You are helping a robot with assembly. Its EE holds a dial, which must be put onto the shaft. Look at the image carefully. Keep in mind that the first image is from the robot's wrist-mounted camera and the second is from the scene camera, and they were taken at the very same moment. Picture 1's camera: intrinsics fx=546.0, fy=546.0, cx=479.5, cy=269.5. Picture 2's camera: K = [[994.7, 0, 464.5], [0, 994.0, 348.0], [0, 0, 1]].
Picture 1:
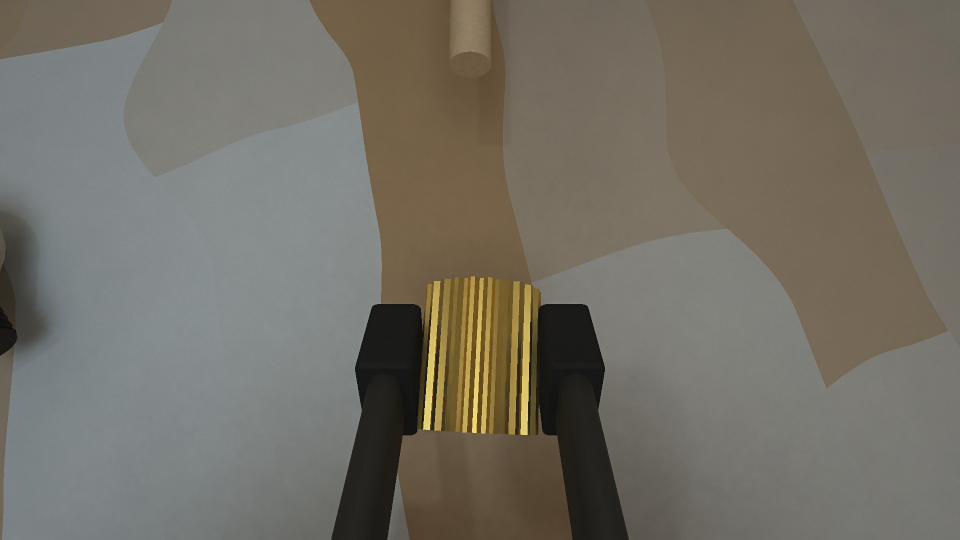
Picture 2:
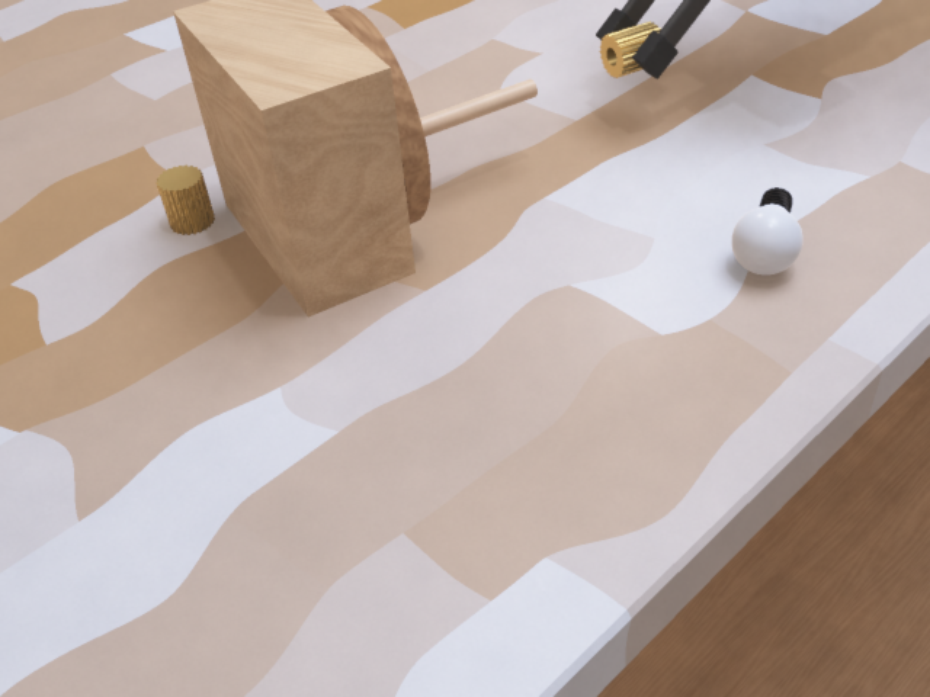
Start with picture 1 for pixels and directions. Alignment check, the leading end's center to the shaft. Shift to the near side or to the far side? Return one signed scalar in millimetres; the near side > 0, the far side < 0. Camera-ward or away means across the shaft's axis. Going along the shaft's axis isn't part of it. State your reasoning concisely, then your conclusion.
Picture 1: leading end at [483, 291], shaft at [470, 65]
Picture 2: leading end at [611, 56], shaft at [532, 88]
Let g be the gap along the axis, d the offset away from picture 1's camera, and s the offset to the right in picture 1
s ≈ 2.4 mm
In picture 1 it looks 34.6 mm out along the axis: 0.81 g + 0.58 d - 0.01 s = 34.6
In picture 2 it looks 36.4 mm out along the axis: 0.88 g - 0.26 d - 0.4 s = 36.4
Solving: g = 42.5 mm, d = 0.3 mm
Final answer: 0.3

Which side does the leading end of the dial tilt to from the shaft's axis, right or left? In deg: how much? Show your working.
Leading end at [483, 291]
20 mm back along its center line: [477, 417]
If it were straight, that would be at [483, 417]
The difference has a component of 6.4 px left
At about 6.49 px/mm, that's 6.4 / 6.49 = 1.0 mm
Its tail end leans asin(1.0 / 20) = 3° that way, so its leading end points right
Final answer: 3 degrees right

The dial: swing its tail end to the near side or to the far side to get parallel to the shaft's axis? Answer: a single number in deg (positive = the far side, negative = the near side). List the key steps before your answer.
If it were straight, the dial would be seen about 77° from end-on
It's seen about 77° from end-on
Its tail end leans 77 - 77 = 0°
Final answer: 0
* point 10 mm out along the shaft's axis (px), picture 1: [470, 113]
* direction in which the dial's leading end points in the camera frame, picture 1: [0.05, -0.96, 0.26]
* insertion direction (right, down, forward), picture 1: [0.00, -0.97, 0.26]
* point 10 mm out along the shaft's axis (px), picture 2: [552, 80]
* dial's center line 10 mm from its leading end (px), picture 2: [630, 50]
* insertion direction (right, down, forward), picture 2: [-0.86, 0.39, -0.33]
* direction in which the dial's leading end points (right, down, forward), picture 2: [-0.88, 0.36, -0.30]
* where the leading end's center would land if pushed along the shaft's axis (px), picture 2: [529, 86]
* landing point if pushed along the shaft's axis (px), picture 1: [483, 65]

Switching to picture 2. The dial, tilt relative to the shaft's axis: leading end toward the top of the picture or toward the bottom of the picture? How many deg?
1 degree up

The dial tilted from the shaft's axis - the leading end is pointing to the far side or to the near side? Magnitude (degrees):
2 degrees to the far side

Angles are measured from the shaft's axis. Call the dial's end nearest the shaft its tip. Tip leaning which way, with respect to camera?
Away from the camera.
